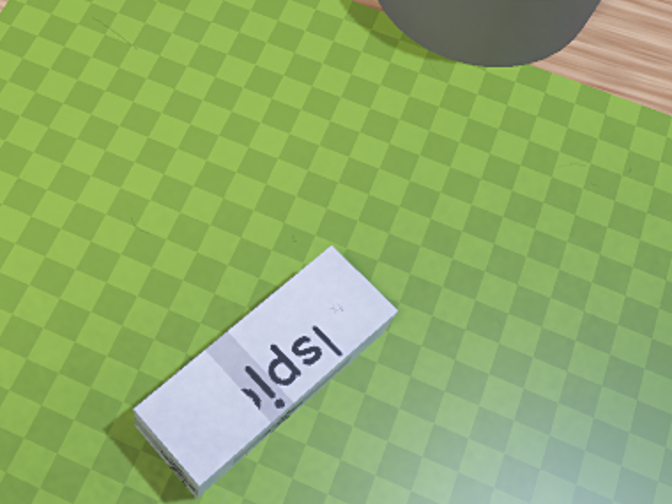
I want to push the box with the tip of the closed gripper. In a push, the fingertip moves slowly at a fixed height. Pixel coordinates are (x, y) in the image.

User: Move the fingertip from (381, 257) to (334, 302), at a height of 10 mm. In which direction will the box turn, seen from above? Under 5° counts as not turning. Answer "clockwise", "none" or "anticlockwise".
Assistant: none
